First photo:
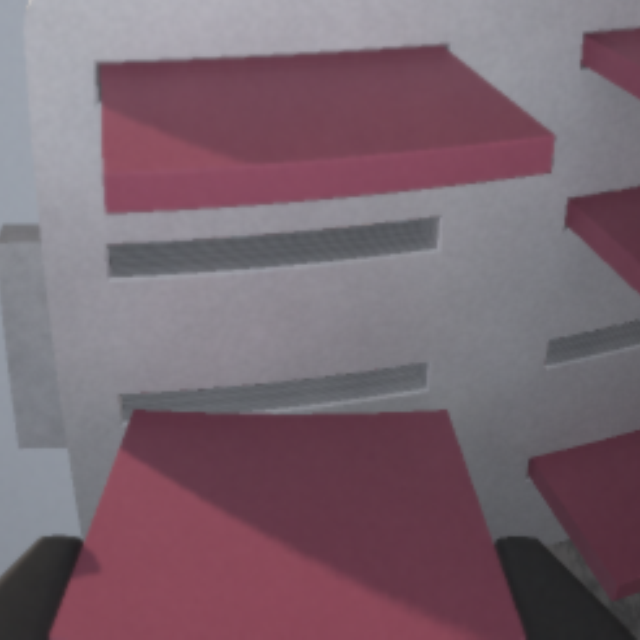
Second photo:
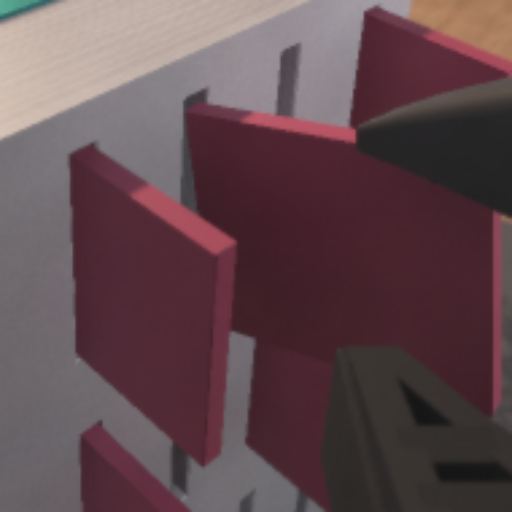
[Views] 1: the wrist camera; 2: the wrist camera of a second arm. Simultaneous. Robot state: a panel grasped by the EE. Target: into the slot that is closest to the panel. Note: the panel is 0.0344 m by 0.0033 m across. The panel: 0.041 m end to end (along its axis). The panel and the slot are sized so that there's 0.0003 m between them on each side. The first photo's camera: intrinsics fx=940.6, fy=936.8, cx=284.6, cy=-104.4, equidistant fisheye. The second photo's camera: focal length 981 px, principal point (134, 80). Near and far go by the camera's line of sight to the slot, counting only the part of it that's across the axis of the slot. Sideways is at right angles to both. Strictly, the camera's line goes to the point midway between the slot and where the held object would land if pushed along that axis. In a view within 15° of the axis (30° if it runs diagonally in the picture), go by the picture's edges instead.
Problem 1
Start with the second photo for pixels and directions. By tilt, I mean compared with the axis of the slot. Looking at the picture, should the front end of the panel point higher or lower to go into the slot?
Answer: higher
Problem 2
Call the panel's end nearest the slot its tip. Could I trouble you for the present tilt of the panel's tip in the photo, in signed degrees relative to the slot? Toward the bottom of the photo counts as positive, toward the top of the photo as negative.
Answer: +16°
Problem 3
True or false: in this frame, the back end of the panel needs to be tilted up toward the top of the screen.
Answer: False
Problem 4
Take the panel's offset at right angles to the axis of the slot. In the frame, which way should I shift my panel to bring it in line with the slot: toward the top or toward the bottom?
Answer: top
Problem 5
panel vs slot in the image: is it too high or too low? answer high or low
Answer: low
